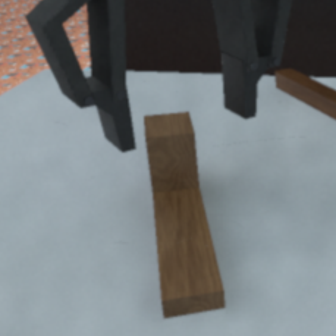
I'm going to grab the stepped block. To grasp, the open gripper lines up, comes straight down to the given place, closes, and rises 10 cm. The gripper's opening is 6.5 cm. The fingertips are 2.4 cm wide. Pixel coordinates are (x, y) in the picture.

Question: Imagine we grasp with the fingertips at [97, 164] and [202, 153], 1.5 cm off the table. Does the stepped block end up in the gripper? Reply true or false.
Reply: true
